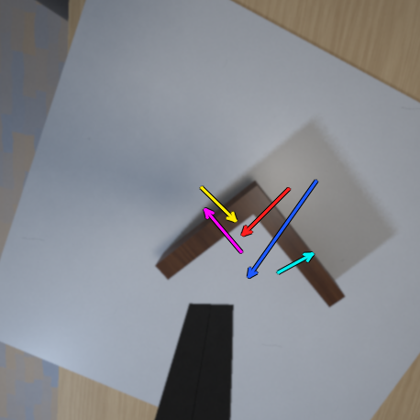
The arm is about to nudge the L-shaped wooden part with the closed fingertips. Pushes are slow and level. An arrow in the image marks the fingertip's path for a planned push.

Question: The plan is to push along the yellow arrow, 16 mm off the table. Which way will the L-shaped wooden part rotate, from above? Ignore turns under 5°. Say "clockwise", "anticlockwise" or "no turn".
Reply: no turn
